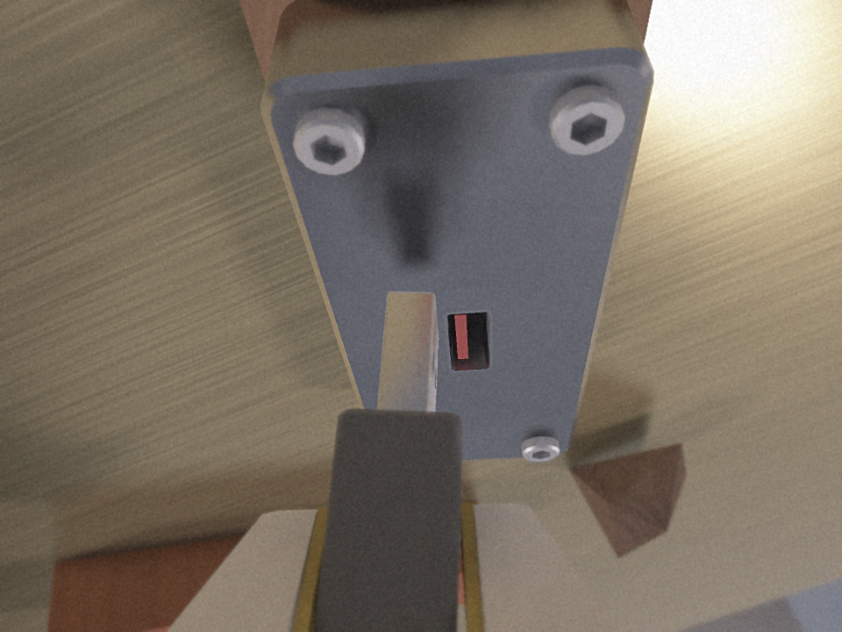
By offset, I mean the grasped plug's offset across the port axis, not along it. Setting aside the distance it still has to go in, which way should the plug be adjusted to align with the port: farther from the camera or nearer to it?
Farther

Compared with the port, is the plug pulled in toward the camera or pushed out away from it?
Pulled in

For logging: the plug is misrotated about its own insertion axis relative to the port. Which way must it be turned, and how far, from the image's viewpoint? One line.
counterclockwise 2 degrees

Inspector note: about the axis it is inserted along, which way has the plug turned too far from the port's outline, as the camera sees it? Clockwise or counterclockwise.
clockwise

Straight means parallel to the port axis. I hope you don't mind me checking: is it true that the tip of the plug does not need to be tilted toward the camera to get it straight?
Yes

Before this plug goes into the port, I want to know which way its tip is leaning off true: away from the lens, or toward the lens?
Toward the lens

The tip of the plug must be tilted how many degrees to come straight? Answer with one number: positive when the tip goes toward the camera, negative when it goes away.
-13°

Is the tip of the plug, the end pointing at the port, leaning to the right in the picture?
Yes

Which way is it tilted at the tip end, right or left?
right

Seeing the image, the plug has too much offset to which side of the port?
The left

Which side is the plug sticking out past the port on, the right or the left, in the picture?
left
